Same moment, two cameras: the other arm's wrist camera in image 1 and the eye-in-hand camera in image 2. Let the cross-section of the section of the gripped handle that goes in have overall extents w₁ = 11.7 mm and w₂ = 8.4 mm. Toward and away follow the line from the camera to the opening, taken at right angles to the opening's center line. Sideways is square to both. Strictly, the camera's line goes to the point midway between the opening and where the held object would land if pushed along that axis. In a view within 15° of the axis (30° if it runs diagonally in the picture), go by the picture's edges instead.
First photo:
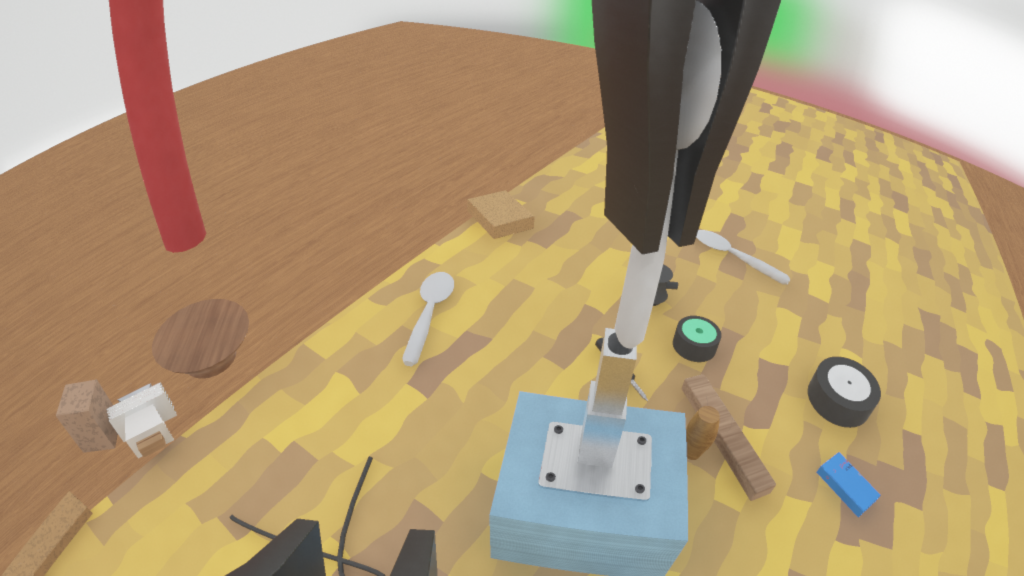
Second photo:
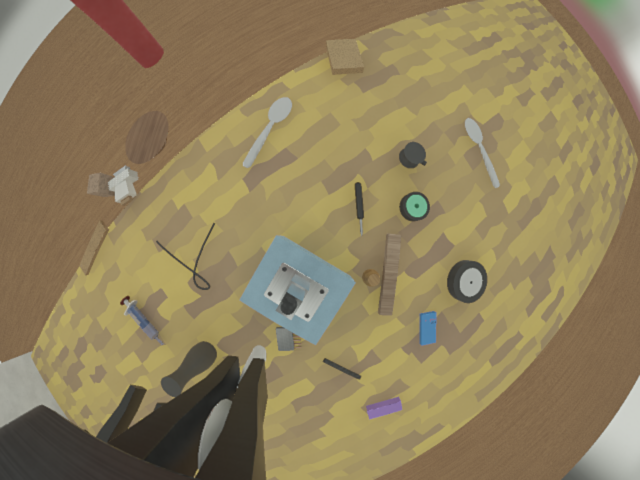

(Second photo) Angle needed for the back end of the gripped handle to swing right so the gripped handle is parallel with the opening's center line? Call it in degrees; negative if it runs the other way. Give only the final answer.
-2
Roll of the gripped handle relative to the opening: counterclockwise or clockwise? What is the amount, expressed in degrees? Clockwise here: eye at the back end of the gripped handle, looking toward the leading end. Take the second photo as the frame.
Counterclockwise, 35 deg
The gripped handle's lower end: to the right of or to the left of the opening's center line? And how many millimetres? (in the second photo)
Left, 3.1 mm
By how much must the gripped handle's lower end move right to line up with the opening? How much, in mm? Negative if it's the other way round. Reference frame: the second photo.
3.1
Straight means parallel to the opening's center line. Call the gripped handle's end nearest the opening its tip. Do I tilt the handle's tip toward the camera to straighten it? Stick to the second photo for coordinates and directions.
Yes.
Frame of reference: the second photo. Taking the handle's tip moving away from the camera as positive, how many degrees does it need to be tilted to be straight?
-4°
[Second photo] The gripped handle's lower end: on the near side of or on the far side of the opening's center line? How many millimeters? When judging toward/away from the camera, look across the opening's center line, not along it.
Far side, 29.0 mm
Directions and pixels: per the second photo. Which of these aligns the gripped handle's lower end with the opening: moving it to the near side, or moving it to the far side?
Near side
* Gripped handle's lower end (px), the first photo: [627, 341]
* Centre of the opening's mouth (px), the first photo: [620, 343]
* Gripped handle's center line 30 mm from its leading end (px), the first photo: [644, 267]
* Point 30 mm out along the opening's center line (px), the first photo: [632, 286]
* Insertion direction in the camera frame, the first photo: [-0.03, 0.80, 0.60]
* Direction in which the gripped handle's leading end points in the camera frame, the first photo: [-0.08, 0.84, 0.54]
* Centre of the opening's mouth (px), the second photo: [288, 306]
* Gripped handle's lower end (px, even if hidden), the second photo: [260, 351]
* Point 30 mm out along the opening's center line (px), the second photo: [283, 318]
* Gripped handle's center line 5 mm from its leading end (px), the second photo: [259, 354]
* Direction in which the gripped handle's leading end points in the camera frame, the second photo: [-0.06, 0.05, 1.00]
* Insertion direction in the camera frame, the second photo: [0.00, 0.00, 1.00]
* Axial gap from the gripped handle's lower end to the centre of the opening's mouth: 27.9 mm
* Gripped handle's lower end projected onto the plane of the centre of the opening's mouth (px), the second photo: [268, 336]
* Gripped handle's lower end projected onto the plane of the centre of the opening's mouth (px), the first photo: [614, 395]
